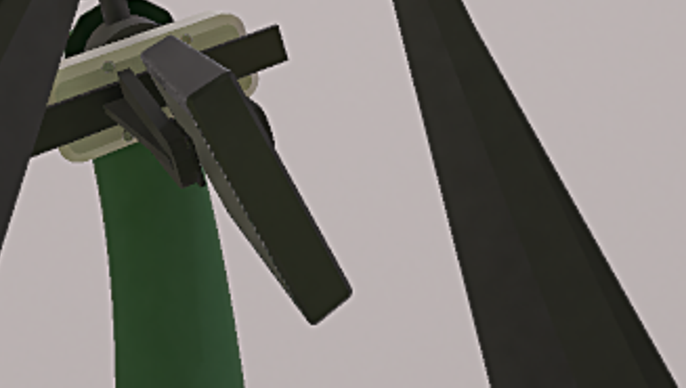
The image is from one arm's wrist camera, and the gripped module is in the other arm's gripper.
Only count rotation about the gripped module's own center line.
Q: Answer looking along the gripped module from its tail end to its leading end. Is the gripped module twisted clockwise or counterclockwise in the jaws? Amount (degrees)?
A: 13° clockwise
